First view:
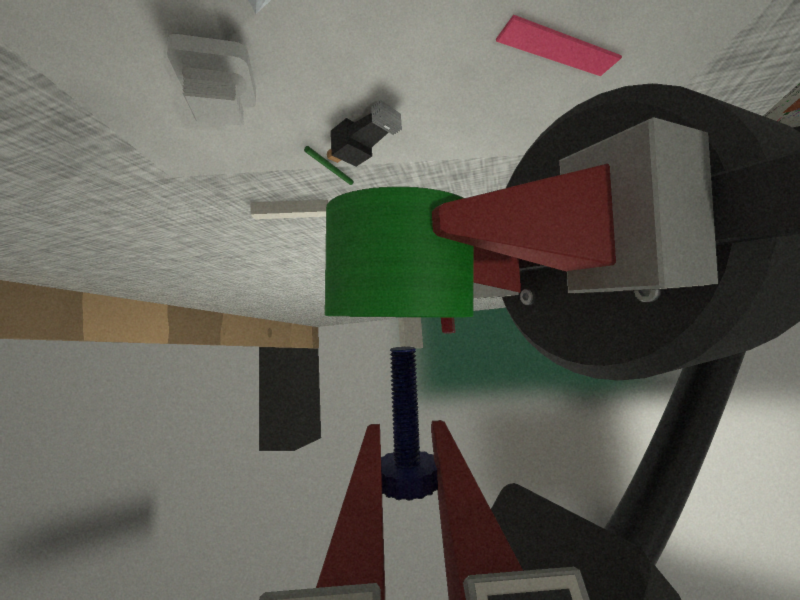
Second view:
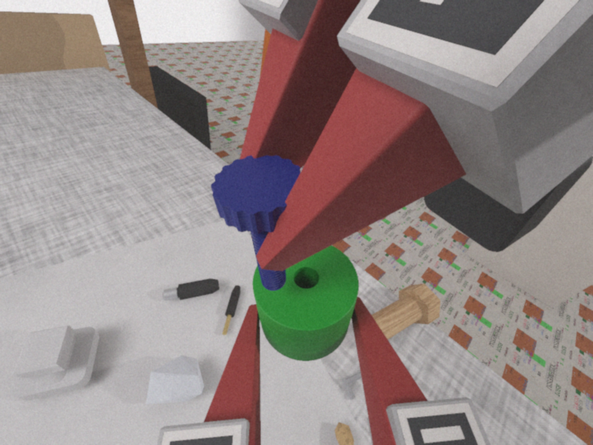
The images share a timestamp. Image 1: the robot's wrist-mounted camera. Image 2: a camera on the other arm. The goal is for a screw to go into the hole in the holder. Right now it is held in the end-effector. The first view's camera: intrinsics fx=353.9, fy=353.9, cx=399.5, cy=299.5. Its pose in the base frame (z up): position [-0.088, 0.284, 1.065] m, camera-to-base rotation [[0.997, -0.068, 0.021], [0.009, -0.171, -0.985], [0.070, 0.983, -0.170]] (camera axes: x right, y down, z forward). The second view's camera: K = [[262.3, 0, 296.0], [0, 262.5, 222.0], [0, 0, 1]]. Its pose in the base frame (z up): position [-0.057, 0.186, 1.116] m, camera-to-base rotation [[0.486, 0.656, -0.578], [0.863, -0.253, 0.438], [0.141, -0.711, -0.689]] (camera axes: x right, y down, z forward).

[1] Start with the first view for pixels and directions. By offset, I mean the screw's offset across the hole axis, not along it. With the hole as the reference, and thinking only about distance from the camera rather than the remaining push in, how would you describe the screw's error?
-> Further from the camera than the target
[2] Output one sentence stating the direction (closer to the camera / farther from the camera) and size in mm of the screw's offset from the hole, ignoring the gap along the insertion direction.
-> The screw is 10 mm farther from the camera.
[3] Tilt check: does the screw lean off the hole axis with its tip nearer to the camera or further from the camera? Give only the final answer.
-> nearer
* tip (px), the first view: [402, 348]
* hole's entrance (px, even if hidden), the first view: [399, 316]
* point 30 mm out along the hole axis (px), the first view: [398, 472]
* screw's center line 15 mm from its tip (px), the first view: [405, 416]
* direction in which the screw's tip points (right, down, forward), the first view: [-0.04, -1.00, 0.01]
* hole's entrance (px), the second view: [306, 277]
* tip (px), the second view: [273, 280]
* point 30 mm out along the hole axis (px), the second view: [308, 187]
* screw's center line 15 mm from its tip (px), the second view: [267, 240]
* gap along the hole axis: 7 mm
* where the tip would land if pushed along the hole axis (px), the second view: [276, 295]
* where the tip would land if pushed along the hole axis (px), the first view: [402, 315]
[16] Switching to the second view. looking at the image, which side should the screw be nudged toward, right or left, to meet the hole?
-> right
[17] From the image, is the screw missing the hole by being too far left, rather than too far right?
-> Yes
